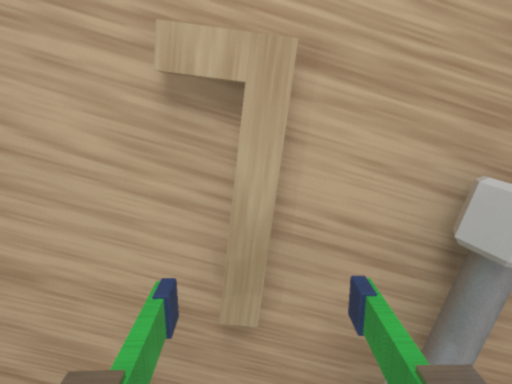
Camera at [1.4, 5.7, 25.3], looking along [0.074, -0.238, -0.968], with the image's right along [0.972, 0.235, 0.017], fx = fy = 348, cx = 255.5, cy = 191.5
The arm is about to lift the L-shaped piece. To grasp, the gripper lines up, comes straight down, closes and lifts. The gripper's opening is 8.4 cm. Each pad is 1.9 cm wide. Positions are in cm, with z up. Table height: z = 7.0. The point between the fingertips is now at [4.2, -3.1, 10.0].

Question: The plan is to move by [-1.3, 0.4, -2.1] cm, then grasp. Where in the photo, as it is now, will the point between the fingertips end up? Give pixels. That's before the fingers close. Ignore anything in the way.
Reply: [241, 264]

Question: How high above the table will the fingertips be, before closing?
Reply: 1.0 cm

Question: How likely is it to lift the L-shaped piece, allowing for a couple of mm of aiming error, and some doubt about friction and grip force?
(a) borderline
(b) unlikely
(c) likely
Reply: c

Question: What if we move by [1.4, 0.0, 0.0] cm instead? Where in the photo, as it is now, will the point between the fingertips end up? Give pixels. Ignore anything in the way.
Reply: [291, 302]
